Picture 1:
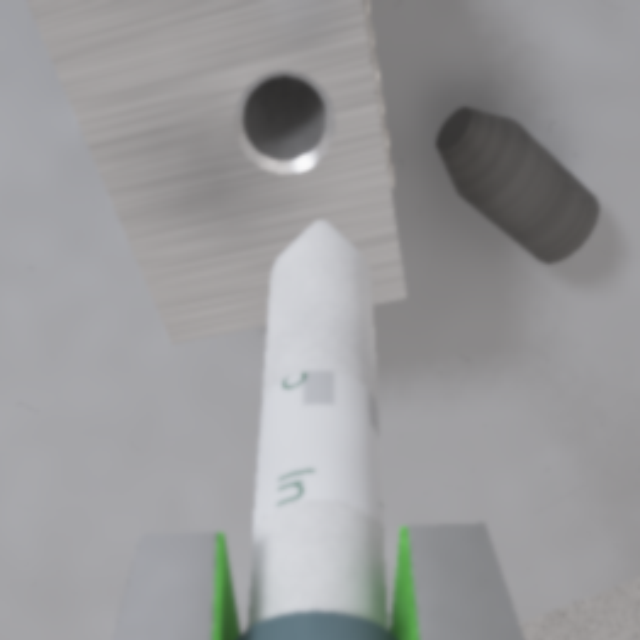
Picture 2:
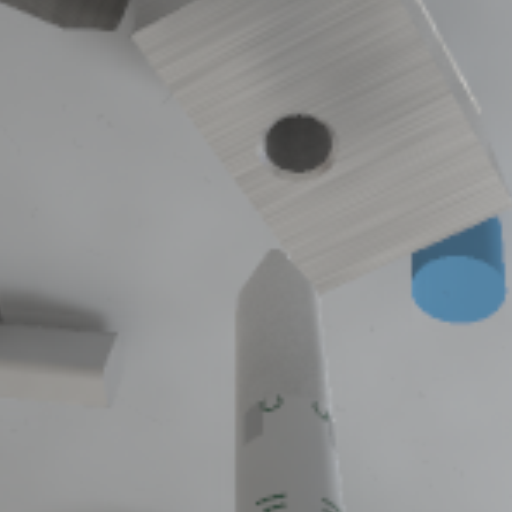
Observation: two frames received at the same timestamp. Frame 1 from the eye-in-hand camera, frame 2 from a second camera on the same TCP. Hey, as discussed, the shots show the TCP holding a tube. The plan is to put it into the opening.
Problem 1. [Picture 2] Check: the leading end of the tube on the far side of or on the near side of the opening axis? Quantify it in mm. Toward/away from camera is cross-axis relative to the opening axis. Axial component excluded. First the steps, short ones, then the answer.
Picture 2: tip at (275, 256), opening at (298, 147)
Picture 1: tip at (321, 231), opening at (284, 124)
Let g be the gap along the axis, d the offset away from picture 2's camera, and s the offset to the right in picture 2
s ≈ -5.4 mm
In picture 2 it looks 21.3 mm out along the axis: 0.54 g + 0.84 d + 0.02 s = 21.3
In picture 1 it looks 15.5 mm out along the axis: 0.44 g - 0.86 d - 0.25 s = 15.5
Solving: g = 36.3 mm, d = 2.1 mm
=> 2.1 mm to the far side
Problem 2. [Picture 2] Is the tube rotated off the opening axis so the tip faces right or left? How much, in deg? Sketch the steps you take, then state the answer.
Tip at (275, 256)
50 mm back along its center line: (286, 467)
If it were straight, that would be at (275, 470)
The difference has a component of 11.7 px right
At about 6.67 px/mm, that's 11.7 / 6.67 = 1.8 mm
Its back end leans asin(1.8 / 50) = 2° that way, so its tip points left
=> 2° left
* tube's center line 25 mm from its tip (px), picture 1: (320, 328)
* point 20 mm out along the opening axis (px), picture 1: (285, 180)
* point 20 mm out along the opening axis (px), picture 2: (300, 198)
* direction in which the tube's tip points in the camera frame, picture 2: [-0.07, -0.45, 0.89]
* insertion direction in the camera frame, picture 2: [-0.04, -0.46, 0.89]
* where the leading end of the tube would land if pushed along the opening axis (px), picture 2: (275, 156)
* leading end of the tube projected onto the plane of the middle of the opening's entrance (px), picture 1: (315, 120)
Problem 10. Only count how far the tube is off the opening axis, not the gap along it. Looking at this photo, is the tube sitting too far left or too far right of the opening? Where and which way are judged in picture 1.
It's sitting too far right.
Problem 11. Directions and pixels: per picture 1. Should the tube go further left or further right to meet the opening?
left
